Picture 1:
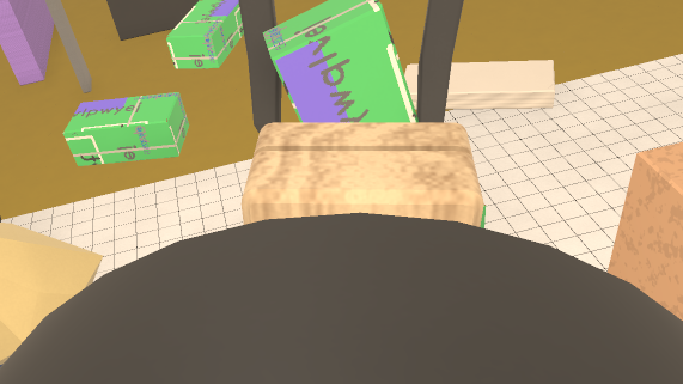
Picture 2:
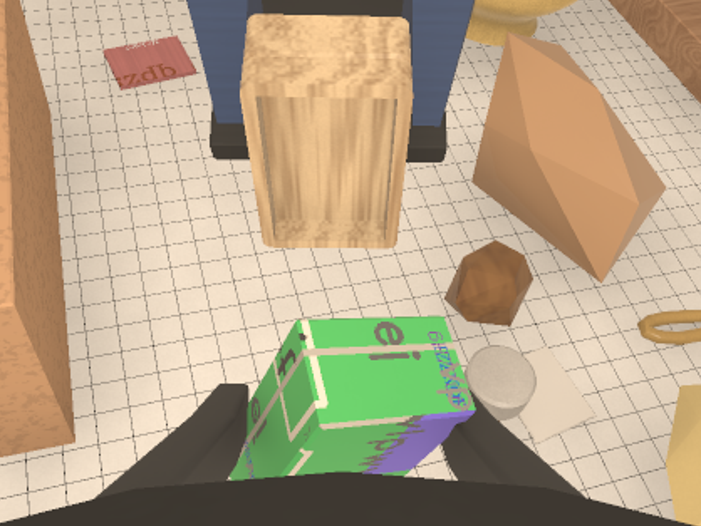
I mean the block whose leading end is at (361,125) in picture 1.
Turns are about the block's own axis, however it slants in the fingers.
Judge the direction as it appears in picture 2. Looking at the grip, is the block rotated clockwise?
Yes
